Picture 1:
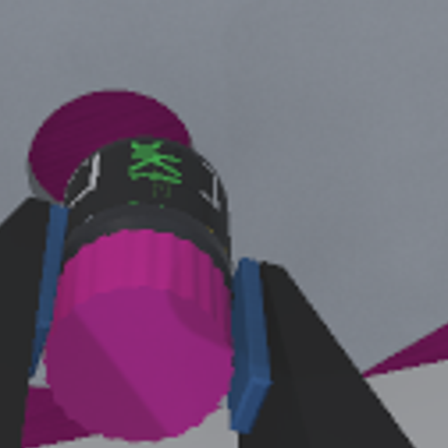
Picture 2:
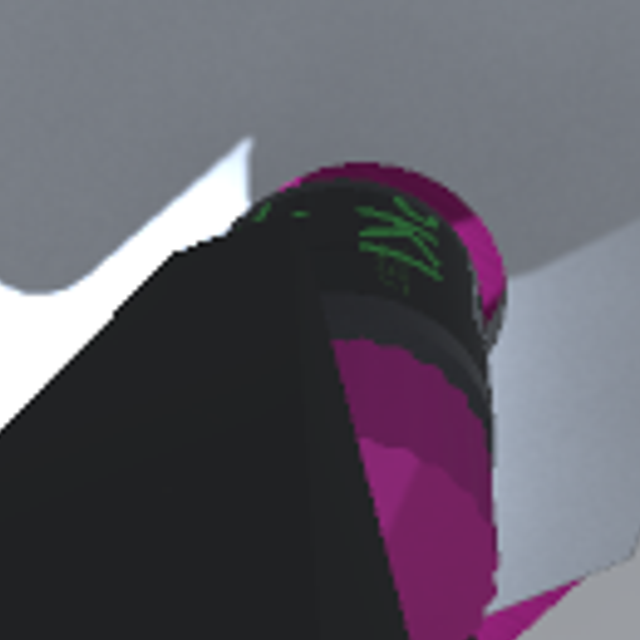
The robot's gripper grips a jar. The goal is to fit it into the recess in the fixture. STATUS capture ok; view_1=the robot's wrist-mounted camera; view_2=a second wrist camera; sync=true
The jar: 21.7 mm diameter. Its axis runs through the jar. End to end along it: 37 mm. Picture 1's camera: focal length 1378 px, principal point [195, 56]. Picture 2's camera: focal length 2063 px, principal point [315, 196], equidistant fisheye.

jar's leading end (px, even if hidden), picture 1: [145, 202]
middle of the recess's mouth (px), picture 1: [111, 166]
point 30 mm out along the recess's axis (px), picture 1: [126, 282]
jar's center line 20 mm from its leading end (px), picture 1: [142, 283]
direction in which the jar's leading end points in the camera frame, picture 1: [-0.01, -0.39, 0.92]
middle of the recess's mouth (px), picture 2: [366, 294]
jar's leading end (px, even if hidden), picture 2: [341, 291]
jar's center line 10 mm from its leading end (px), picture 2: [339, 356]
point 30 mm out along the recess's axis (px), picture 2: [340, 471]
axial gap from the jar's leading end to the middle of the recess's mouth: 8.4 mm
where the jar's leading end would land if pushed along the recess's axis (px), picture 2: [348, 249]
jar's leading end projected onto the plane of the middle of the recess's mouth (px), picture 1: [141, 173]

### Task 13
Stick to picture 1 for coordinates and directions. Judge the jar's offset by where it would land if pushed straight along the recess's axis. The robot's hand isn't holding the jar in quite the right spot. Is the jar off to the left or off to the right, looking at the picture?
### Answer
It's off to the right.

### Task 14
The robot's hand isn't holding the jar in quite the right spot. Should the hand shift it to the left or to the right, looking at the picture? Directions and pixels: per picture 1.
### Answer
It should shift it to the left.

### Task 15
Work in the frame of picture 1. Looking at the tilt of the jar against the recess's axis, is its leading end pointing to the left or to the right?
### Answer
right

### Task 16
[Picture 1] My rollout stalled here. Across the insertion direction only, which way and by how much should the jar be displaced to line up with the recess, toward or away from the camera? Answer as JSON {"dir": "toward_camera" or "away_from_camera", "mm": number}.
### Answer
{"dir": "toward_camera", "mm": 1.8}

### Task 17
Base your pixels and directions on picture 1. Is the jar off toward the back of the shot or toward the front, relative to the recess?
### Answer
Toward the back

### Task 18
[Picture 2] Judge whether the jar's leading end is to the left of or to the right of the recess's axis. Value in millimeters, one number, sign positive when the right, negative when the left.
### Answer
-2.0

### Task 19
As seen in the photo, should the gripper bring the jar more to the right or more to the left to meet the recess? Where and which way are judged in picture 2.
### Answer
It should bring it more to the right.
